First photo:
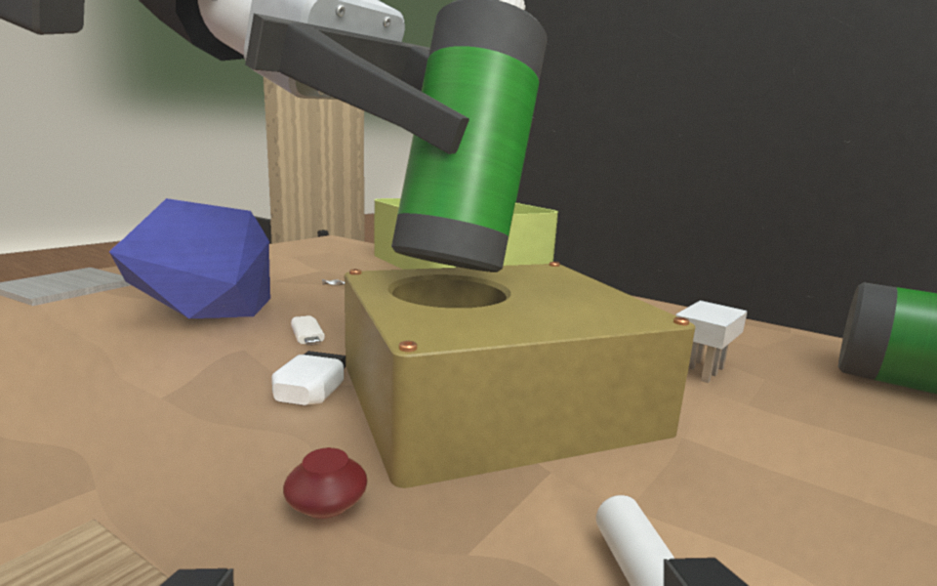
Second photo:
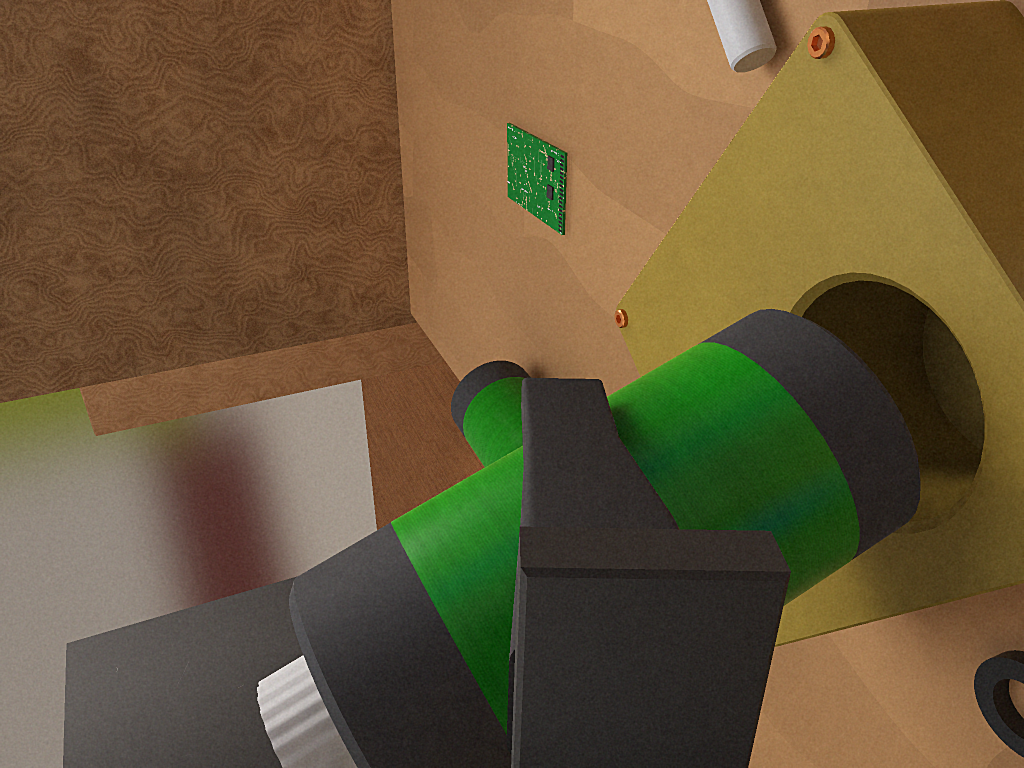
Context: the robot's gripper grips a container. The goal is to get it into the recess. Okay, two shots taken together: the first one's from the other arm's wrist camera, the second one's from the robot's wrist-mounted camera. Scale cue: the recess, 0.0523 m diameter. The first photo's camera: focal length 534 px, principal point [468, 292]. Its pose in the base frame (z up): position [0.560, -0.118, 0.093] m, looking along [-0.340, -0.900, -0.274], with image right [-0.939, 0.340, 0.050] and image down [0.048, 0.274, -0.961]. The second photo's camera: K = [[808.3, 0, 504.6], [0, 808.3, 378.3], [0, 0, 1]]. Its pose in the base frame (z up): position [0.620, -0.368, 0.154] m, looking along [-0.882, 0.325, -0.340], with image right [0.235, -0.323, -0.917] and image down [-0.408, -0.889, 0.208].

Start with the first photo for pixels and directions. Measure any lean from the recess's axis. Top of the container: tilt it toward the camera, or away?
Toward
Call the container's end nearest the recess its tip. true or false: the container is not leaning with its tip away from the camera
true
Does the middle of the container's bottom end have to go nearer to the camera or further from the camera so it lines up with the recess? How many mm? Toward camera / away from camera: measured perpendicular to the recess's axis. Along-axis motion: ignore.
0 mm
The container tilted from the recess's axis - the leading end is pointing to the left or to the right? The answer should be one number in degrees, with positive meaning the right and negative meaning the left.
-9
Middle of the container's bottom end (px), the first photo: [446, 262]
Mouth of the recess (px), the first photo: [449, 289]
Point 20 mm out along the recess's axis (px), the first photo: [451, 246]
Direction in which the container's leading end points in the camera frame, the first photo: [-0.19, 0.98, -0.01]
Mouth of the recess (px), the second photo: [865, 404]
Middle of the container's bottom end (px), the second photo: [824, 415]
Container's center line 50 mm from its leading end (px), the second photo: [622, 541]
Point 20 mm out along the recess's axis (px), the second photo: [790, 425]
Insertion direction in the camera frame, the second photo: [0.92, -0.21, 0.34]
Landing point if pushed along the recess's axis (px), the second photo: [872, 401]
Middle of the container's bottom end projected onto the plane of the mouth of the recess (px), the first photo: [445, 289]
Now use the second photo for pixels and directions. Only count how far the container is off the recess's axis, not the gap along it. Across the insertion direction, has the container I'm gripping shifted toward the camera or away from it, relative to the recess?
It has shifted toward the camera.
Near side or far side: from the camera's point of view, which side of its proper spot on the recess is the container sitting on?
Near side
